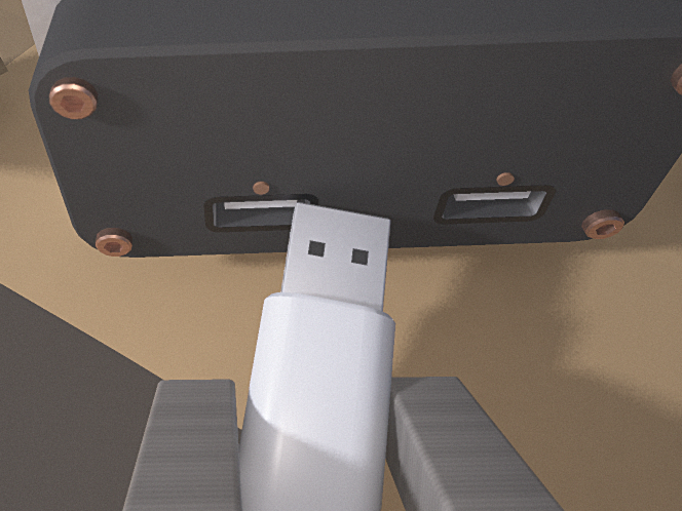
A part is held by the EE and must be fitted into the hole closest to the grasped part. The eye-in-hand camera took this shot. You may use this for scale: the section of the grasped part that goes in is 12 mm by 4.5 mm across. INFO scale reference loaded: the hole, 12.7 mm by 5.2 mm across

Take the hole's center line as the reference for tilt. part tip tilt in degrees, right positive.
15.1

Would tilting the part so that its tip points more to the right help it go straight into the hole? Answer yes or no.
no

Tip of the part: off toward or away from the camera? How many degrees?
Toward, 16.5°

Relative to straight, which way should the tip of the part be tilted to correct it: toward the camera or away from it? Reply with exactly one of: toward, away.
away

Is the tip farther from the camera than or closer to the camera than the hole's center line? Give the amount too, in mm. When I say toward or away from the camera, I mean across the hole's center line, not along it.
0 mm

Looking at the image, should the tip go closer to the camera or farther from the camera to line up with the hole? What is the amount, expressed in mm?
0 mm

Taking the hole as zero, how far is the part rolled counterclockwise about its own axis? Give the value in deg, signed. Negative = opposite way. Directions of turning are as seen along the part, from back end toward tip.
-3.0

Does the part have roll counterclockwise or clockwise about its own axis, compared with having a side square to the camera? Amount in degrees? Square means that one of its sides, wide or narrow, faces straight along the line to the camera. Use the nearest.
Clockwise, 6.1°

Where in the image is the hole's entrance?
(261, 213)

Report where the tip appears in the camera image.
(340, 215)

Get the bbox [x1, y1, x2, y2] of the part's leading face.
[293, 200, 391, 229]

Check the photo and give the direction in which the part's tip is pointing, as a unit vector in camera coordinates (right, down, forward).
[0.19, -0.88, 0.44]

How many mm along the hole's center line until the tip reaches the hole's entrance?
2 mm

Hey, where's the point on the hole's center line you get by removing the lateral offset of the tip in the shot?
(261, 225)

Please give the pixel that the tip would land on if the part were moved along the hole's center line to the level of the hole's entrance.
(338, 203)

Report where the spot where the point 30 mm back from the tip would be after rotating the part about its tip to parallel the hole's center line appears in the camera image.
(387, 467)
